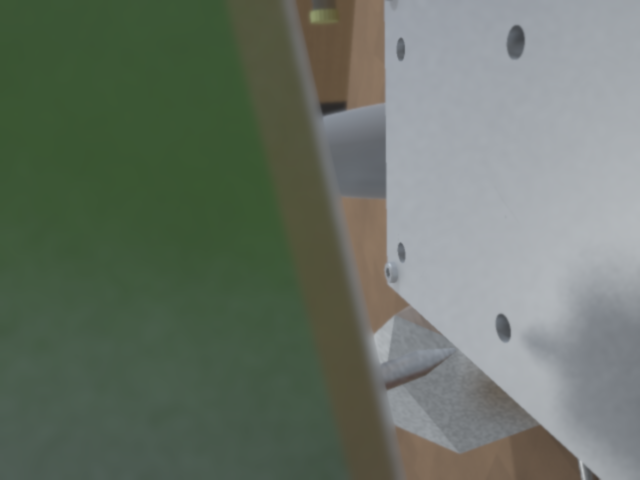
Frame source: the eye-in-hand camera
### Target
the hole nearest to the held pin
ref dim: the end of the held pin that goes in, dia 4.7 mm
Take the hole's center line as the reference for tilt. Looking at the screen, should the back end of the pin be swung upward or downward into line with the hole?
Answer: upward
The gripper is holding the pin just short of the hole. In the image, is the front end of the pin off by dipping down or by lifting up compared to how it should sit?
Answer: up
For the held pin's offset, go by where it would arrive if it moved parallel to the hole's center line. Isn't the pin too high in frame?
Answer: No
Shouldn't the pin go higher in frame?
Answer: Yes
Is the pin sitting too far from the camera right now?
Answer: Yes
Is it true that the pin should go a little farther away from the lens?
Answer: No
